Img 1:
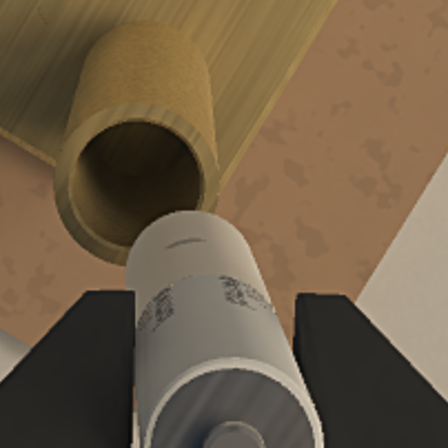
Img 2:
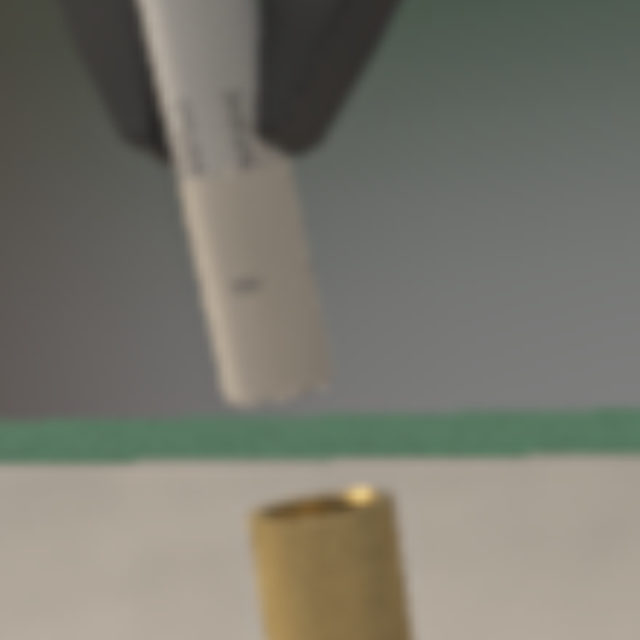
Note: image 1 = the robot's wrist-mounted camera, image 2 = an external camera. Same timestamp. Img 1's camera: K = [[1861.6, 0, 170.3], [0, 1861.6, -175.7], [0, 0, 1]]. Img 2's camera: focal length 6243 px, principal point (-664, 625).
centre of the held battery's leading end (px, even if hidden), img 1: (190, 274)
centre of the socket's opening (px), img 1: (136, 185)
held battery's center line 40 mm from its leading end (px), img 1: (227, 429)
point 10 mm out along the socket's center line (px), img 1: (133, 215)
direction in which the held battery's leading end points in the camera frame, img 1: [-0.04, 0.01, 1.00]
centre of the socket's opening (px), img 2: (320, 505)
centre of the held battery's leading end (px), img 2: (281, 389)
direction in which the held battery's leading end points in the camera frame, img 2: [0.23, 0.95, 0.20]
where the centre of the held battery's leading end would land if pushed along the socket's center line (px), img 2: (296, 498)
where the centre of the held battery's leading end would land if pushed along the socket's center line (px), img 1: (189, 237)
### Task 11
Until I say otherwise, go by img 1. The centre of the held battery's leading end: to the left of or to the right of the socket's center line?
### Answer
right
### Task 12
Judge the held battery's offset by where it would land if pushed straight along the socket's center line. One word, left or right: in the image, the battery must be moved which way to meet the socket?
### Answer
left
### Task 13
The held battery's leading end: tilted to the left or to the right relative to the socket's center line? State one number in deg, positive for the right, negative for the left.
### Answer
-3
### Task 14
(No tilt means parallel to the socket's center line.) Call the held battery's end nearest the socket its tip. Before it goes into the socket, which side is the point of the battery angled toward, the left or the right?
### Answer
It's angled toward the left.
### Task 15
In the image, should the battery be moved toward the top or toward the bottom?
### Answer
Top
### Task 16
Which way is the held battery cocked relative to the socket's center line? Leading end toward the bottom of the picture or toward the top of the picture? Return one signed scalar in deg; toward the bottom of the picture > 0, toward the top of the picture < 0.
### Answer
+4
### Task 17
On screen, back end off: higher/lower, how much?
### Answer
Higher, 4°
